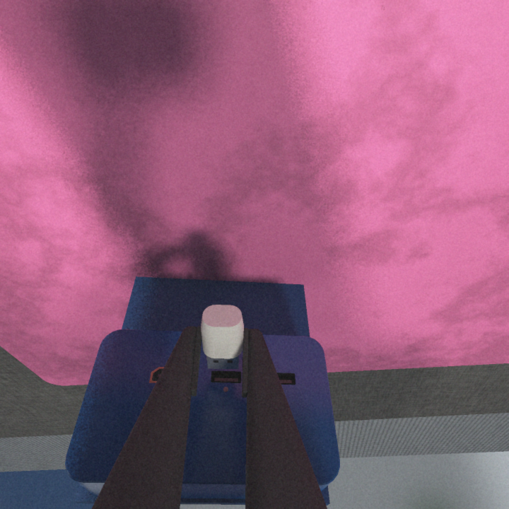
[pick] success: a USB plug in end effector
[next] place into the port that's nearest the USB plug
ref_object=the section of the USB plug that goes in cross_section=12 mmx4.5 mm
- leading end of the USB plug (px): [223, 364]
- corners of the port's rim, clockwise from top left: [211, 370], [241, 371], [241, 383], [210, 382]
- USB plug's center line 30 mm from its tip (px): [222, 317]
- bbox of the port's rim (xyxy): [210, 370, 241, 383]
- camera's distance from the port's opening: 16.1 cm
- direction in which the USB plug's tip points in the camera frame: [-0.05, 0.73, 0.68]
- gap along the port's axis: 12 mm
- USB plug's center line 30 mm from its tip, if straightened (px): [225, 323]
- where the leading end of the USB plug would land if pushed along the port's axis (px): [222, 376]

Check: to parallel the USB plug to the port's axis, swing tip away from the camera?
yes

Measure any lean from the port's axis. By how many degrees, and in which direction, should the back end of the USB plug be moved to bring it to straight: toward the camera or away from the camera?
5°, toward the camera

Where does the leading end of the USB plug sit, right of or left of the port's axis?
left

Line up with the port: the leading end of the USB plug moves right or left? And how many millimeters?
right, 1 mm

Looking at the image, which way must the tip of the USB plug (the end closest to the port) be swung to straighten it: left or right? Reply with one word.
left

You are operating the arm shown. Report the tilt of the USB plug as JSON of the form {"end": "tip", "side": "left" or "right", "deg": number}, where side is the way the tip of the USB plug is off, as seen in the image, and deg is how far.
{"end": "tip", "side": "right", "deg": 2}
